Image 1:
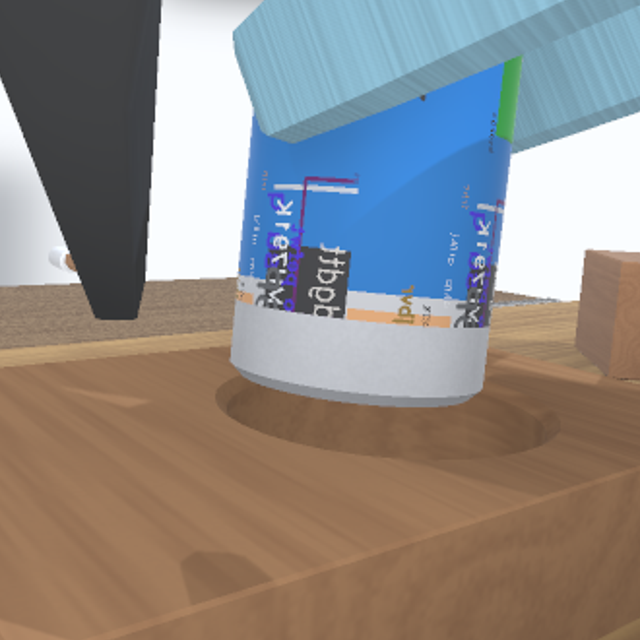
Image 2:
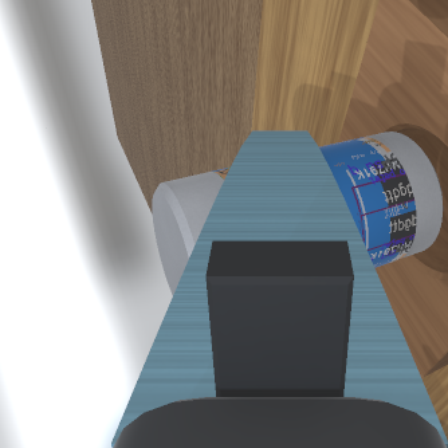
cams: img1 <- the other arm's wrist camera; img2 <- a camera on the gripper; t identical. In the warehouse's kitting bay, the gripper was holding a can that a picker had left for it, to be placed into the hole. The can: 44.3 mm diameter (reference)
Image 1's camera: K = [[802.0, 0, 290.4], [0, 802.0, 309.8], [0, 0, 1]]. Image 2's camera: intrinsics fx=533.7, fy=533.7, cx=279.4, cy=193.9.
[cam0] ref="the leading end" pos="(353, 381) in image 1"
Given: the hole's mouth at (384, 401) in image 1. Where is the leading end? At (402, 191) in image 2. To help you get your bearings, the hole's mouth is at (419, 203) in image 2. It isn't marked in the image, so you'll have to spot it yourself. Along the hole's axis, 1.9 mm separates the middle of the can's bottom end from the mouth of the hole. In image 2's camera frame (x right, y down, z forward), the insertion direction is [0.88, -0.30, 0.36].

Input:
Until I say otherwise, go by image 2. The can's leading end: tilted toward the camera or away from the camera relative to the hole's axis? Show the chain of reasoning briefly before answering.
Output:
If it were straight, the can would be seen about 57° from end-on
It's seen about 54° from end-on
Its tail end leans 57 - 54 = 3° toward the camera, so its leading end points away from the camera
Answer: away
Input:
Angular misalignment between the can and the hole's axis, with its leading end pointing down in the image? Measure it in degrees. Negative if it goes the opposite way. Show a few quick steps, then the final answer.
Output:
Leading end at (402, 191)
50 mm back along its center line: (279, 226)
If it were straight, that would be at (279, 237)
The difference has a component of 10.2 px up in the image
At about 3.1 px/mm, that's 10.2 / 3.1 = 3.3 mm
Its tail end leans asin(3.3 / 50) = 4° that way, so its leading end points down in the image
Answer: +4
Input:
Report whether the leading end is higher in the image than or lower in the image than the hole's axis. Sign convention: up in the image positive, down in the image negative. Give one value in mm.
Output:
+6.0
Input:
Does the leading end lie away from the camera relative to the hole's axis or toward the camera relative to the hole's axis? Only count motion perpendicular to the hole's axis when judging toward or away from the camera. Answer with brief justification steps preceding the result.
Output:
Image 2: leading end at (402, 191), hole at (419, 203)
Image 1: leading end at (353, 381), hole at (384, 401)
Let g be the gap along the axis, d the offset away from image 2's camera, and s the offset downward in image 2
s ≈ -6.0 mm
In image 2 it looks 3.8 mm out along the axis: 0.83 g + 0.56 d + 0.01 s = 3.8
In image 1 it looks -5.6 mm across the axis (right is positive): -0.95 d + 0.3 s = -5.6
Solving: g = 2.0 mm, d = 4.0 mm
Answer: away
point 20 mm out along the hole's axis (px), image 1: (392, 285)
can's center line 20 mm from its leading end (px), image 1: (365, 269)
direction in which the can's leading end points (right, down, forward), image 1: [-0.10, 0.99, 0.08]
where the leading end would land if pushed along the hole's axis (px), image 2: (407, 190)
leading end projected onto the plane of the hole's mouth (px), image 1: (352, 392)
